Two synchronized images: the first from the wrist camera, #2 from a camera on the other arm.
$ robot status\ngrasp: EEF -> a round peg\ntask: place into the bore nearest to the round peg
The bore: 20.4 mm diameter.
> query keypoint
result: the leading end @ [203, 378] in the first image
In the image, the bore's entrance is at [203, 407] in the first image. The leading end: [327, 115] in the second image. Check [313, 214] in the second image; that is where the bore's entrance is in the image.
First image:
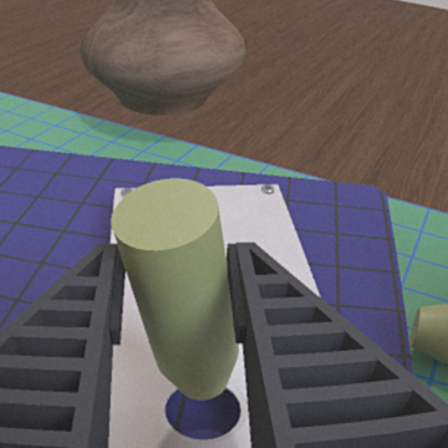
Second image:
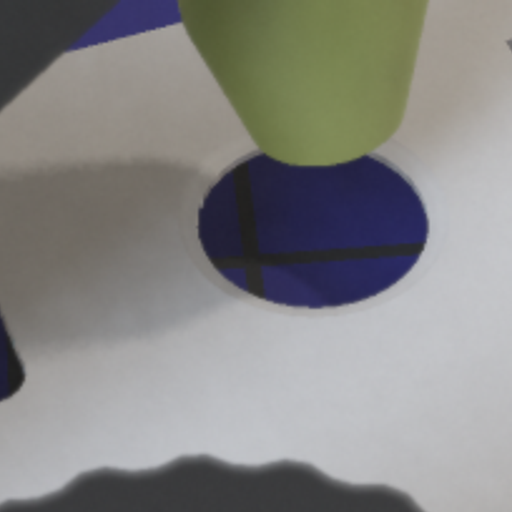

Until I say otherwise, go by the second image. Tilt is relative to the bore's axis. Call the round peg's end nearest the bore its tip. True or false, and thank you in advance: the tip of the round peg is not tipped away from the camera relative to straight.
True

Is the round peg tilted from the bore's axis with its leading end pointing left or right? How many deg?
10 degrees right

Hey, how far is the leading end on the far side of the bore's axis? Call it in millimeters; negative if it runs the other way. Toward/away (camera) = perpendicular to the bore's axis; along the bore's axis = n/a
1

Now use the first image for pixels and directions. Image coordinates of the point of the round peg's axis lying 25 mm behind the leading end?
[189, 318]

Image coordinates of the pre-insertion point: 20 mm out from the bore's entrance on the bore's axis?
[205, 358]

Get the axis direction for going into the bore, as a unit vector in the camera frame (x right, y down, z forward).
[0.00, 0.89, 0.46]

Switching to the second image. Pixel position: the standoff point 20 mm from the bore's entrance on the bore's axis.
[318, 37]

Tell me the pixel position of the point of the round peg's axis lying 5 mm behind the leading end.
[318, 66]

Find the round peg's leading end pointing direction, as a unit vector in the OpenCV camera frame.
[0.17, 0.64, 0.75]

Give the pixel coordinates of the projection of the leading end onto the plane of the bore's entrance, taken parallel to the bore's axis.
[324, 210]

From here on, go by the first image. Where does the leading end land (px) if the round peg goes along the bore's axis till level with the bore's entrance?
[202, 404]

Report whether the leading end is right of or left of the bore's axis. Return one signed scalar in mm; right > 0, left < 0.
0
